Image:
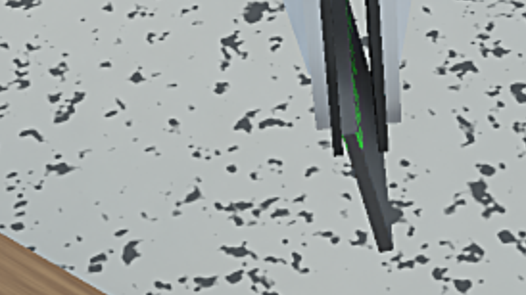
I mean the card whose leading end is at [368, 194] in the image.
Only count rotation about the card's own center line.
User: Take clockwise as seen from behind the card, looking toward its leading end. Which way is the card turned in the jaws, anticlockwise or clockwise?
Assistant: clockwise

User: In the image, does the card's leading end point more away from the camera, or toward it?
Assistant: toward

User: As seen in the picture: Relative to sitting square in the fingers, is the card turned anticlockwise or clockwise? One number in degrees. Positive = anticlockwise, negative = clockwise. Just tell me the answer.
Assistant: 9

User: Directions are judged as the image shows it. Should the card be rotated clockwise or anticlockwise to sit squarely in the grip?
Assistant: clockwise

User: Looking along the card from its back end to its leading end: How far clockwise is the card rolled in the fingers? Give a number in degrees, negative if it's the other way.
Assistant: 9
